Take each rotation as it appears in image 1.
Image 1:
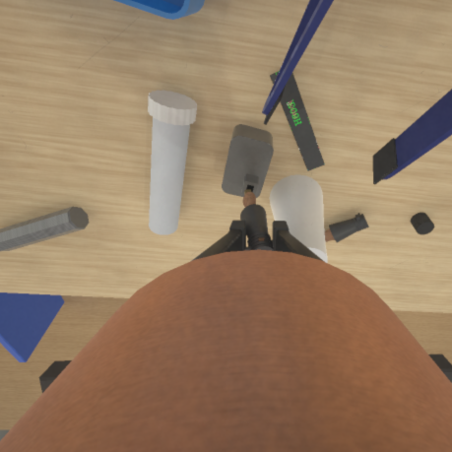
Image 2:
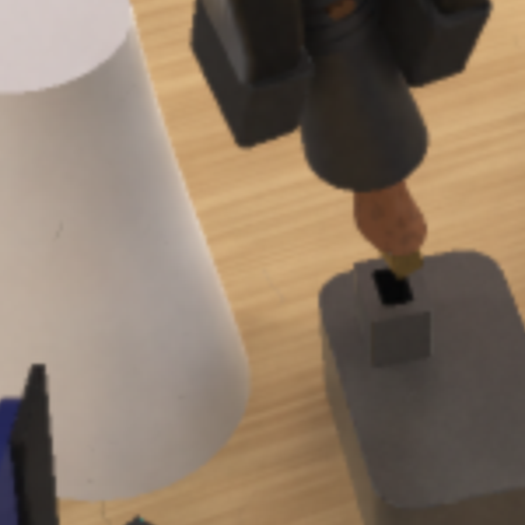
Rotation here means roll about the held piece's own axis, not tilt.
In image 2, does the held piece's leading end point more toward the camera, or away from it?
away
